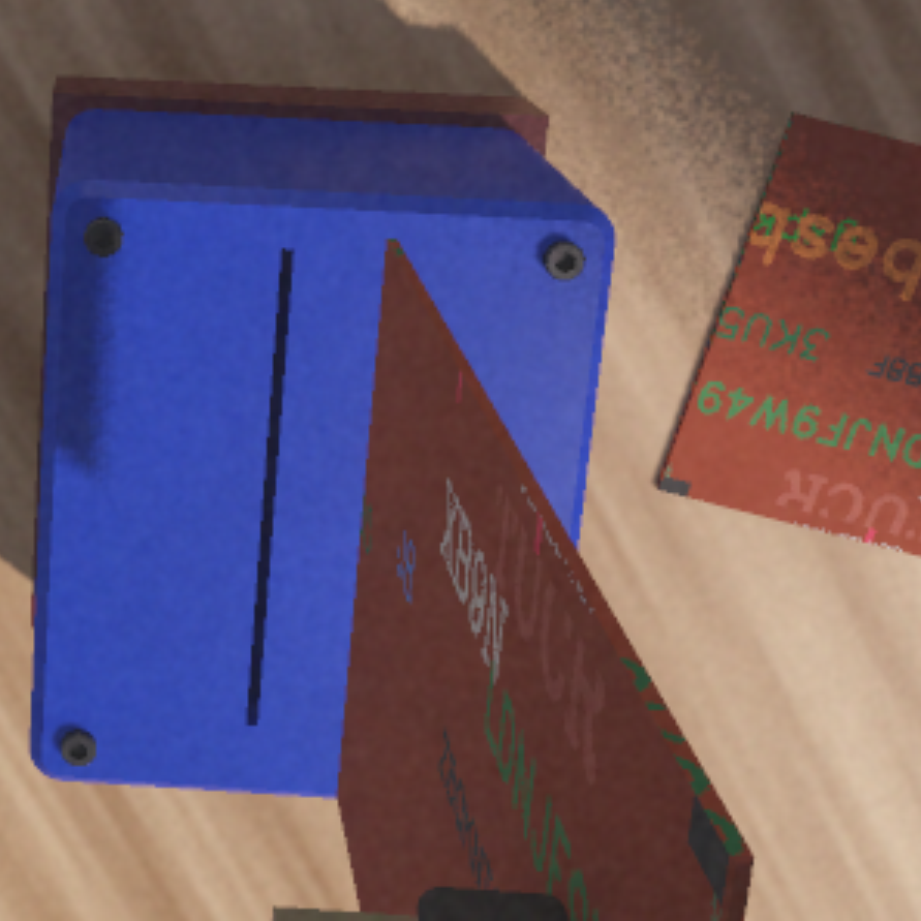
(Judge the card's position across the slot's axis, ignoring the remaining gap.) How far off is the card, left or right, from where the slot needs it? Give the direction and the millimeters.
8.2 mm right

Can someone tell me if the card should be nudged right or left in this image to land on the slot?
It should be nudged left.

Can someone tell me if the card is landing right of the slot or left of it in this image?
It's landing right of it.

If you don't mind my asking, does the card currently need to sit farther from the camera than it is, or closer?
farther
